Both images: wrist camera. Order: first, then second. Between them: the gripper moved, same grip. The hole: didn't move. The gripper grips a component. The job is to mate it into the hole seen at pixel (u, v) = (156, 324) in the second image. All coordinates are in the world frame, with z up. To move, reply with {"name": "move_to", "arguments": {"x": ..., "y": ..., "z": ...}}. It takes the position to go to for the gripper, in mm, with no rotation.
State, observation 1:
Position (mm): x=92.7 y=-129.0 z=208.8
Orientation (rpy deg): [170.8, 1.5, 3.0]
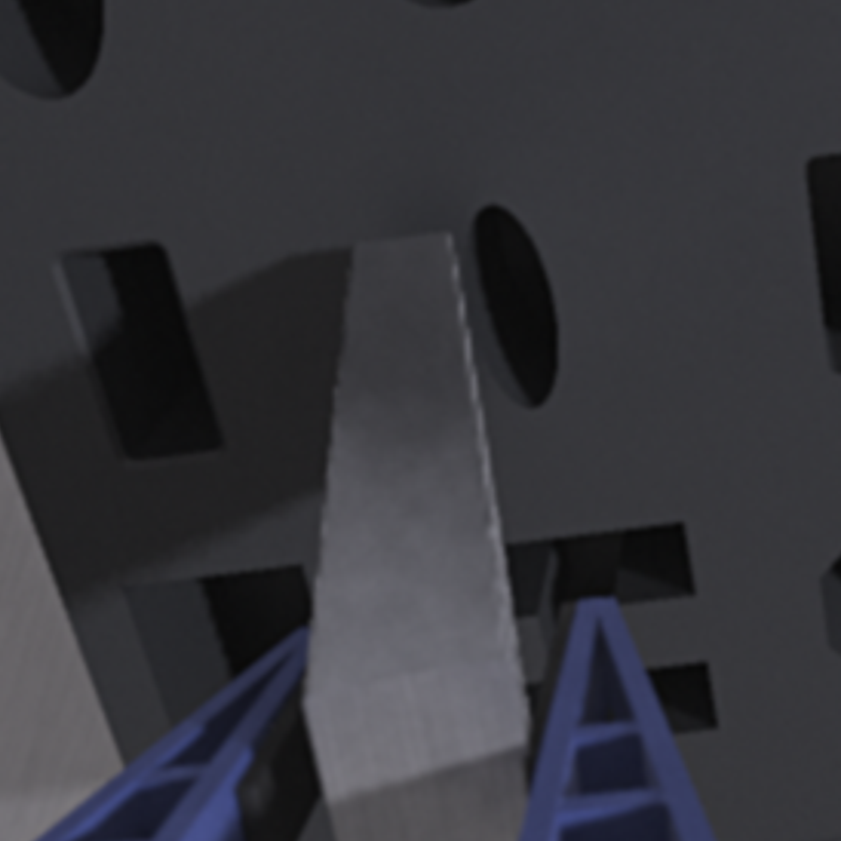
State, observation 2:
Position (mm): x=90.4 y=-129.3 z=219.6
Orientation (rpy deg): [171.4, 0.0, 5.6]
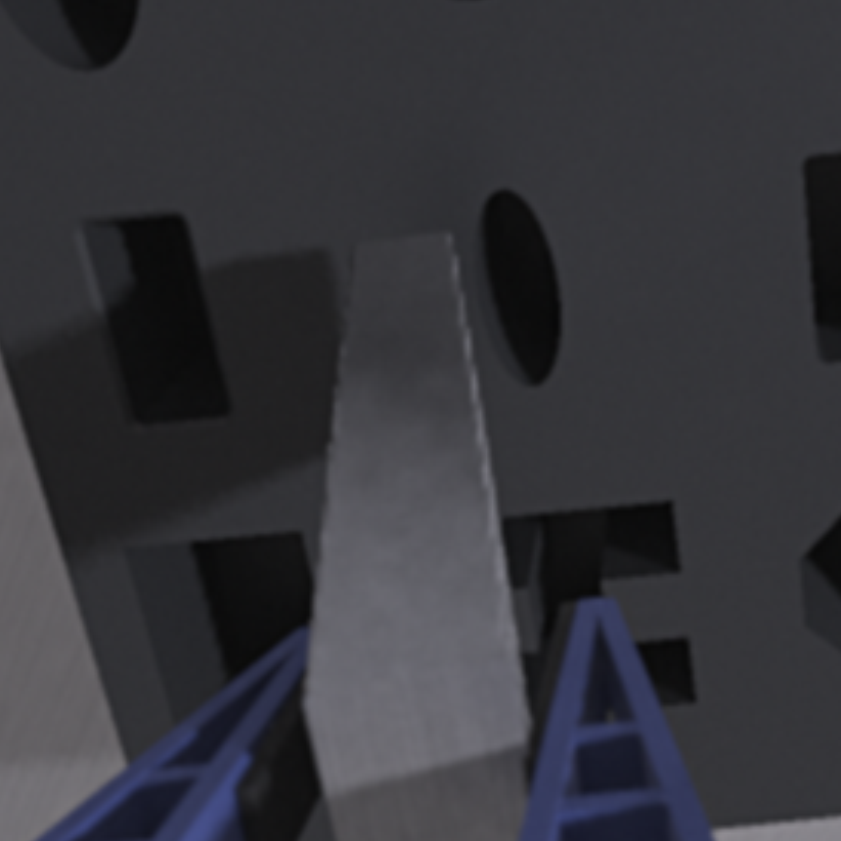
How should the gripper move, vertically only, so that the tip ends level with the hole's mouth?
{"name": "move_to", "arguments": {"x": 90.4, "y": -129.3, "z": 198.5}}
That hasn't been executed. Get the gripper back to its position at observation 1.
{"name": "move_to", "arguments": {"x": 92.7, "y": -129.0, "z": 208.8}}
